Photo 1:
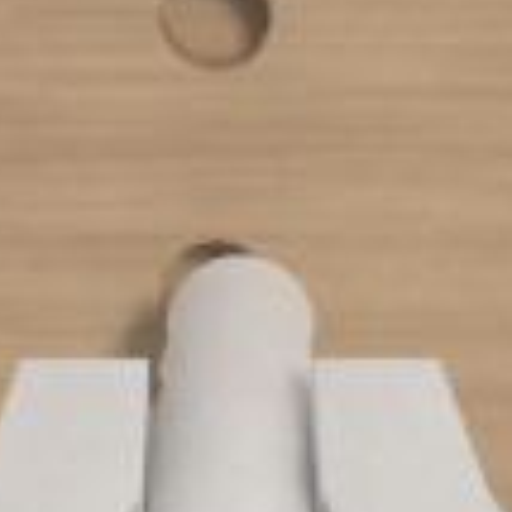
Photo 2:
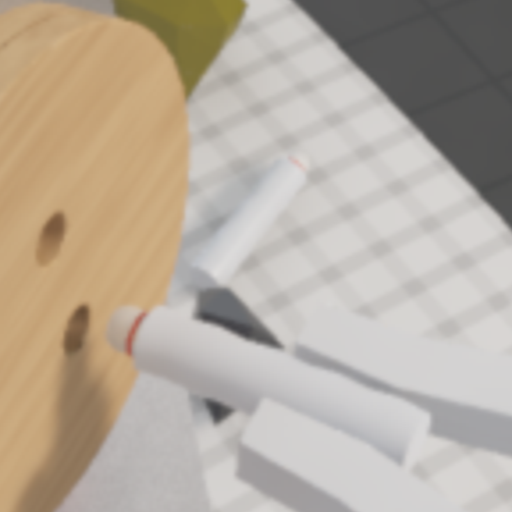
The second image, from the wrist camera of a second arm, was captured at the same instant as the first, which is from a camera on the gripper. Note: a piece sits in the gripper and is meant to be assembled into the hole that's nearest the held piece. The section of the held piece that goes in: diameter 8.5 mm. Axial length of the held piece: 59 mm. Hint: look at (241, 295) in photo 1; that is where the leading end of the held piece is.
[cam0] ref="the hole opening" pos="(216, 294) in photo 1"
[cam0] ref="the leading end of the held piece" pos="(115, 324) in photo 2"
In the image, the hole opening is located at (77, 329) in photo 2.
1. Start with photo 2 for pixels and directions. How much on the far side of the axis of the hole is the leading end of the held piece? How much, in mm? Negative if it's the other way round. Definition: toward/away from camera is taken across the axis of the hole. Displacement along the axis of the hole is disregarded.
-0.6
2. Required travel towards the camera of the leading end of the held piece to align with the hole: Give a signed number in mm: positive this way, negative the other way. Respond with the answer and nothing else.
-0.6
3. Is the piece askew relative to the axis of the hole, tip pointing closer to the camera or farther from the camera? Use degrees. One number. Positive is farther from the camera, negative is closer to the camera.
-1
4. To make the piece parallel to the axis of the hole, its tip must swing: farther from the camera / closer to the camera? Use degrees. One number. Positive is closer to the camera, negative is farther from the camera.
-1
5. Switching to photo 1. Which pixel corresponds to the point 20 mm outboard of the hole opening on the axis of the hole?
(215, 367)
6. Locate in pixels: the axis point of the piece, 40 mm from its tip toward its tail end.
(231, 479)
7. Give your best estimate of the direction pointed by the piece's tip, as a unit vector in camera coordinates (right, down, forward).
[0.02, -0.38, 0.92]
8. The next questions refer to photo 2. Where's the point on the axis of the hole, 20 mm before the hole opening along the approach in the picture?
(174, 363)
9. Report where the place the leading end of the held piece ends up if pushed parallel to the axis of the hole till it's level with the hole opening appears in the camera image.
(81, 313)
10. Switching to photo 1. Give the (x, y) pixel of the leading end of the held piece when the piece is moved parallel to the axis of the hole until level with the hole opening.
(241, 272)
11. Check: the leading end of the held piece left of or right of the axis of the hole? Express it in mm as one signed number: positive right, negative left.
2.3
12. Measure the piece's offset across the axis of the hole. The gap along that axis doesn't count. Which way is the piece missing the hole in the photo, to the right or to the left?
It's missing it to the right.
